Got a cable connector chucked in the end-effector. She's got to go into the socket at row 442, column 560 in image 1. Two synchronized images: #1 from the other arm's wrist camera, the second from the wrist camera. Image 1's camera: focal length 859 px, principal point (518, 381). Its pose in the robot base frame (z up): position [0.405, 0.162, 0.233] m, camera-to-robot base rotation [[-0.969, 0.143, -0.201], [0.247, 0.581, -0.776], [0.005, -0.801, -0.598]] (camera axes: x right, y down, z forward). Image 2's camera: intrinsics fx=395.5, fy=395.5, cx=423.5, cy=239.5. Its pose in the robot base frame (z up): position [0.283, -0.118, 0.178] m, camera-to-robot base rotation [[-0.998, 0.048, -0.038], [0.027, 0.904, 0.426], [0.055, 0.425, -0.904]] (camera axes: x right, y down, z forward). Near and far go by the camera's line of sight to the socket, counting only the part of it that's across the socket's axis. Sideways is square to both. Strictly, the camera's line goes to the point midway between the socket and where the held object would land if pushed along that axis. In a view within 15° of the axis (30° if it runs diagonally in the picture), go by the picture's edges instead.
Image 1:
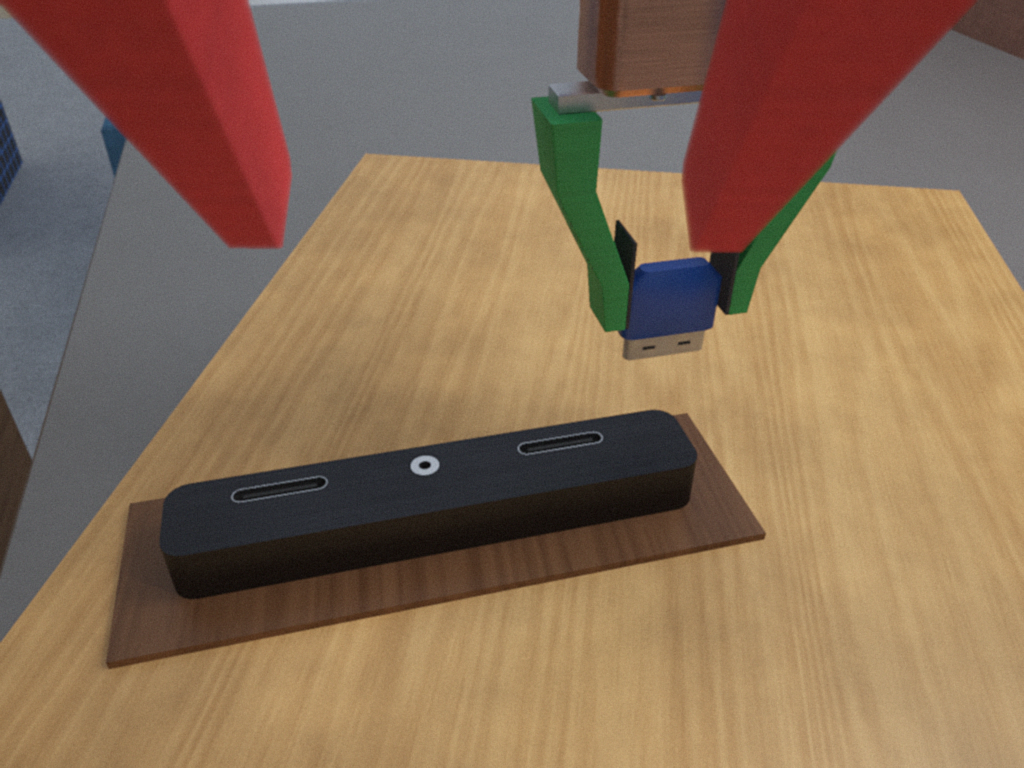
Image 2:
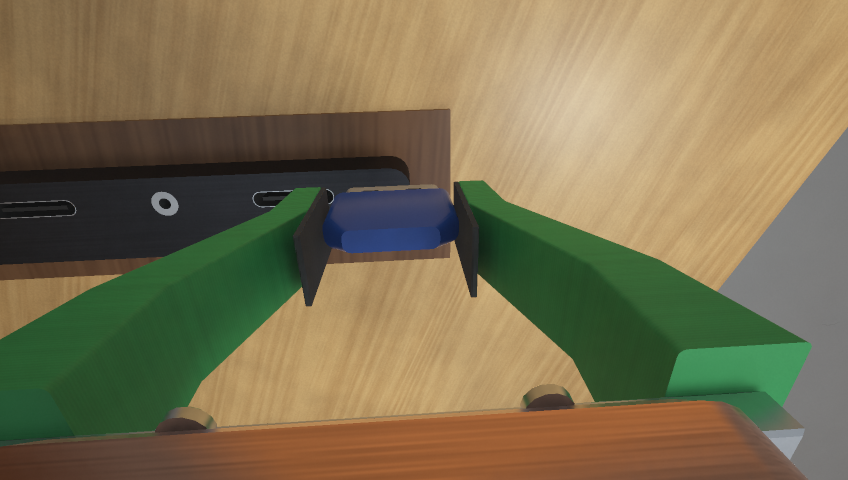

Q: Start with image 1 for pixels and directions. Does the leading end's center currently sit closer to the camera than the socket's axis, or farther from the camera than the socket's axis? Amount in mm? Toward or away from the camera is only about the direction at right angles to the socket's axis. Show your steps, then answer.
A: Image 1: leading end at (662, 352), socket at (560, 442)
Image 2: leading end at (392, 193), socket at (293, 198)
Let g be the gap along the axis, d the offset away from image 1's camera, and s the offset to the right in image 1
s ≈ 34.2 mm
In image 1 it looks 35.2 mm out along the axis: 0.76 g + 0.65 d - 0.05 s = 35.2
In image 2 it looks -19.9 mm out along the axis: 0.41 g - 0.86 d - 0.3 s = -19.9
Solving: g = 27.7 mm, d = 24.4 mm
So: farther, 24.4 mm
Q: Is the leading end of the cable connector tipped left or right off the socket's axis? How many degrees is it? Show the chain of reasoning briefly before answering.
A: Leading end at (662, 352)
30 mm back along its center line: (672, 280)
If it were straight, that would be at (671, 281)
The difference has a component of 0.5 px right
At about 2.92 px/mm, that's 0.5 / 2.92 = 0.2 mm
Its back end leans asin(0.2 / 30) = 0° that way
So: 0°
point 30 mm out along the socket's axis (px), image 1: (563, 377)
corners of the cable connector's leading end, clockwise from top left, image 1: (620, 353), (697, 342), (703, 350), (625, 361)
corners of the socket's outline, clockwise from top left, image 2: (252, 192), (331, 189), (333, 203), (256, 206)
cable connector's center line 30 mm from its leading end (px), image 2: (391, 229)
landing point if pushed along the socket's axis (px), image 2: (393, 171)
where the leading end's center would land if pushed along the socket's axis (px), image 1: (654, 410)
